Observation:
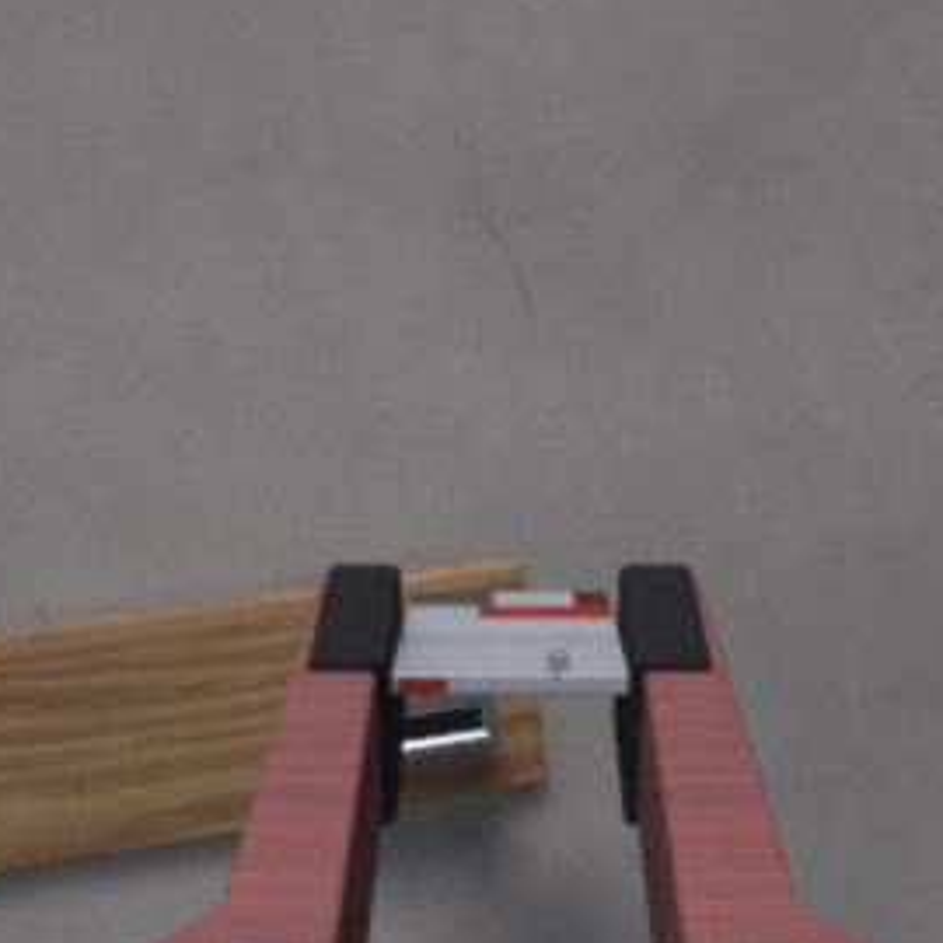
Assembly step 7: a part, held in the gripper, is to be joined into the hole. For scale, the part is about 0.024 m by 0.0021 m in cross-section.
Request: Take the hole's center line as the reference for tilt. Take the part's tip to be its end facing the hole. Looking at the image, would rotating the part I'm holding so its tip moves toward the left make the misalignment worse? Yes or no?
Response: No
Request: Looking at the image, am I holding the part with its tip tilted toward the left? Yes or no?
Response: No
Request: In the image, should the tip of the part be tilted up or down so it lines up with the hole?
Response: down
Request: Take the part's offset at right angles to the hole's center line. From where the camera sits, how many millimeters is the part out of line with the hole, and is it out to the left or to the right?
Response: 14.3 mm, to the right
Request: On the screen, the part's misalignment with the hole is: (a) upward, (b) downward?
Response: (a) upward
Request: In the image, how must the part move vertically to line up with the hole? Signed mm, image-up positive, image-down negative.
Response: -23.6 mm
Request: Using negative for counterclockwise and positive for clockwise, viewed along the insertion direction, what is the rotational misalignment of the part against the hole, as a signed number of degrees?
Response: +7°
